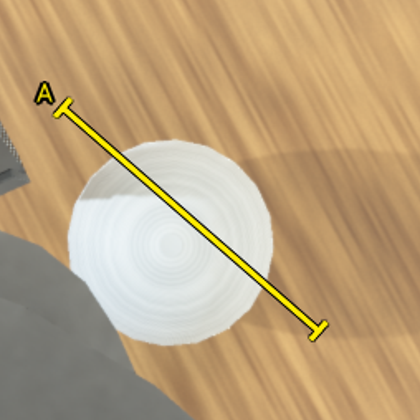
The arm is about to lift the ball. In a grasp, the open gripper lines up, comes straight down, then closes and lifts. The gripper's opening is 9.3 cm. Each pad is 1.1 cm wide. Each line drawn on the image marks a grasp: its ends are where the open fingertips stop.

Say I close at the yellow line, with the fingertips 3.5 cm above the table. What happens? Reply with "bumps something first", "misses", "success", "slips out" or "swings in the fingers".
success
